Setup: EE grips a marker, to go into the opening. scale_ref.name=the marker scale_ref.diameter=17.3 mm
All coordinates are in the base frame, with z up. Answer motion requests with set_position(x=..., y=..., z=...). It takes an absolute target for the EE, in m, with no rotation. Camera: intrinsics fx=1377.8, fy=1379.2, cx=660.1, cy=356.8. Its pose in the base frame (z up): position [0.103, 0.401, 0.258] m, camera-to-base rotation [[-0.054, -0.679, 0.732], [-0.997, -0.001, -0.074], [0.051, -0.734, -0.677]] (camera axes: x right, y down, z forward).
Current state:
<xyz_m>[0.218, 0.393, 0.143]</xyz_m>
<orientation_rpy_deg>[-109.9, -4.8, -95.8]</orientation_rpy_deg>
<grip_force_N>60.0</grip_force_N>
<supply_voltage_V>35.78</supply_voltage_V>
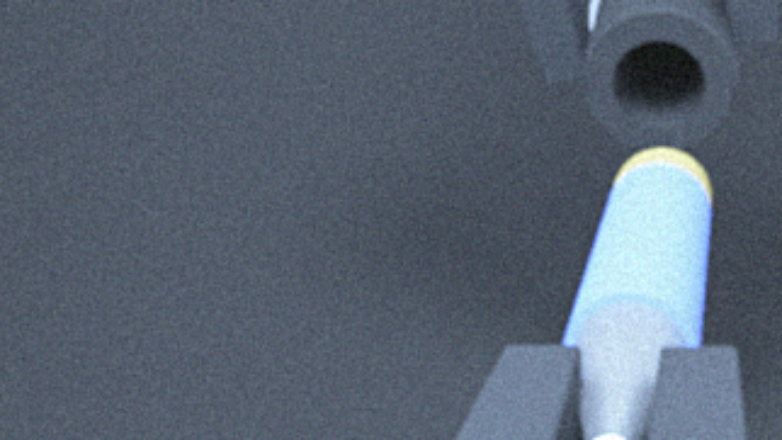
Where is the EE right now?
[0.218, 0.393, 0.143]

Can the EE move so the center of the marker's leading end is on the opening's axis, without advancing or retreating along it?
set_position(x=0.219, y=0.395, z=0.151)
